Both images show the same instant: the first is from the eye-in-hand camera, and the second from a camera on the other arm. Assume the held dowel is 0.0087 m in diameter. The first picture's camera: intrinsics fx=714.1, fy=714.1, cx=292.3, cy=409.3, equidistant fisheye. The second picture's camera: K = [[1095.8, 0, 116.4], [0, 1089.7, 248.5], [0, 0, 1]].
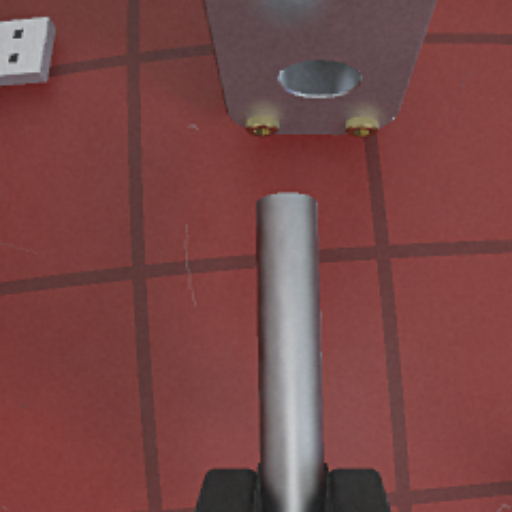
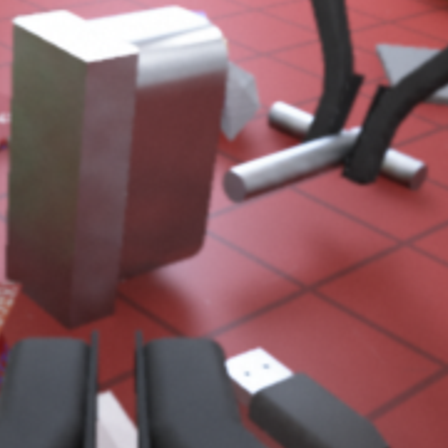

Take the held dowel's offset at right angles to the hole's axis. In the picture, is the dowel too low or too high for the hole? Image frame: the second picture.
It's too low in the picture.

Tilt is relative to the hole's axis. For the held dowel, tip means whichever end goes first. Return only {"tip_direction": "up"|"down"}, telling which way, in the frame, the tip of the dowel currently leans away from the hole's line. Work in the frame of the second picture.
{"tip_direction": "down"}
